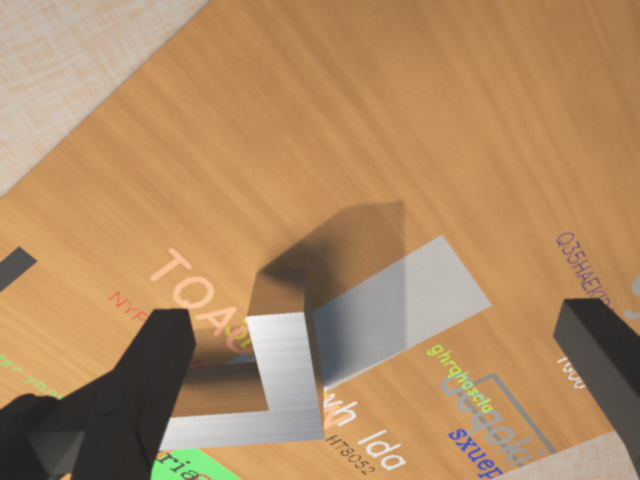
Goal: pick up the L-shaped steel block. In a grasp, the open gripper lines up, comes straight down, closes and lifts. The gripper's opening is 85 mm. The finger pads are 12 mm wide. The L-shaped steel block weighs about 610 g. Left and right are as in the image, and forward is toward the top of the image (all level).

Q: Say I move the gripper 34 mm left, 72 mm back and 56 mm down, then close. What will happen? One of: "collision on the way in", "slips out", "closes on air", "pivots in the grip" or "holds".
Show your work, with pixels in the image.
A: Open fingertips: [169, 368] and [369, 364]
Their height above the table: 14 mm
Way in: clear.
The fingers overlap it by 14 mm from their tips.
Width at the pads: 20 mm
Once gripped, the pads press on it about 5° from head-on.
Weight: about 610 g
Center of mass: [245, 382], 23 mm horizontally from the middle of where it's gripped
The pads can hold that.
Answer: holds

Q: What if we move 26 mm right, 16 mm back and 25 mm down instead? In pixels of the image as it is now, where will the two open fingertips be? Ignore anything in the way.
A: [306, 312] and [592, 305]

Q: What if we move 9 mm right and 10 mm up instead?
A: [223, 359] and [623, 350]

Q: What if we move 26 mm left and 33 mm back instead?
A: [115, 420] and [429, 413]
